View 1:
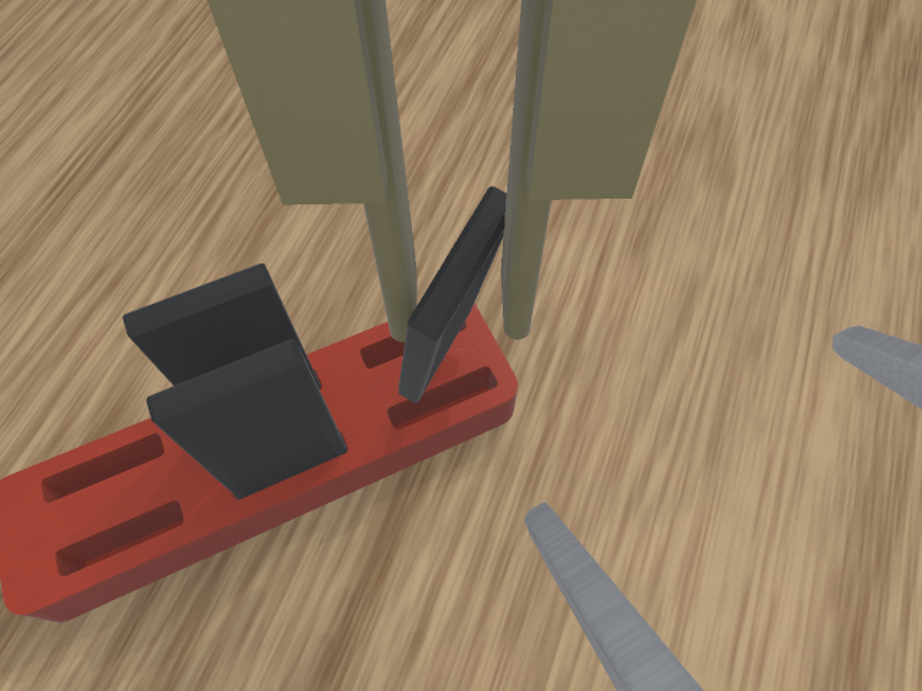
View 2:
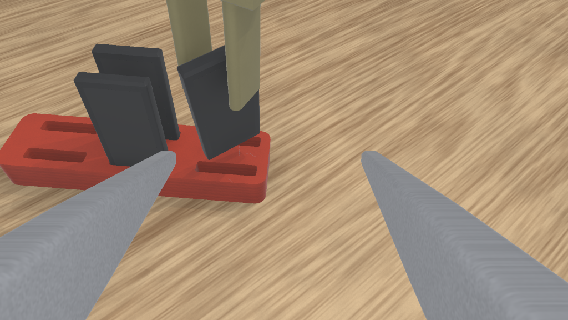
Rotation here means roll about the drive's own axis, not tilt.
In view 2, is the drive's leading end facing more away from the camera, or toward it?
away

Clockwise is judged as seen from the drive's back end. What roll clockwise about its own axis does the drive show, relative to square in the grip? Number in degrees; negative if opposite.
30

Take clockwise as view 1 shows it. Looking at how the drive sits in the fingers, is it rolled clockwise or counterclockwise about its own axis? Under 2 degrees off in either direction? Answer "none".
clockwise

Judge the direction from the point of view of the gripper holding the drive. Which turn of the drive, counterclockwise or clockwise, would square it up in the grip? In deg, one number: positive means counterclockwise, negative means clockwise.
30

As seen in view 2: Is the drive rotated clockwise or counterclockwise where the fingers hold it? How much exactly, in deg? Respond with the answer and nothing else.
clockwise, 30 degrees
